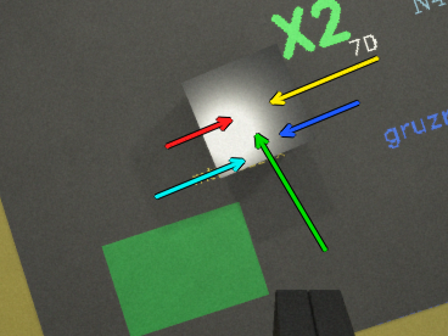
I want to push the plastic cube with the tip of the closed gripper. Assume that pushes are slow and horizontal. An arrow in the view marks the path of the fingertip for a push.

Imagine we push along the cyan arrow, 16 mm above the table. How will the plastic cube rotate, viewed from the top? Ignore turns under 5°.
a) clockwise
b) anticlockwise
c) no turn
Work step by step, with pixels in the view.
The push goes from [156, 196] to [242, 161].
In the view, it goes mostly right.
The center of mass is at [246, 113].
The push's line passes below the center of mass.
Pushing right, below the center of mass, turns it counterclockwise.
Answer: b
